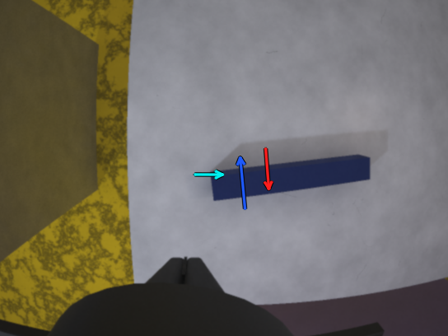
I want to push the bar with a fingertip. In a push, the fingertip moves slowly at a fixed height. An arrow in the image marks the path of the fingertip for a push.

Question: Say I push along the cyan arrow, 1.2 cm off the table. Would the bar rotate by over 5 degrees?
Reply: No
